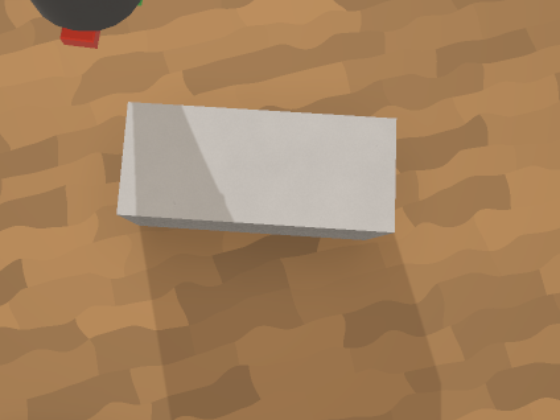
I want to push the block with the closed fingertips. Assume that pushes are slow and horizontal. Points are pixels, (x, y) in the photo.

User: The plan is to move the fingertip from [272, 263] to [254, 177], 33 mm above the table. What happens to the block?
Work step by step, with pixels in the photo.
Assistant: In the photo, it goes mostly up.
The center of mass is at [256, 176].
The push's line passes through the center of mass.
Pushing up, through the center of mass, slides it with almost no turn.
Answer: It slides along with almost no turn.
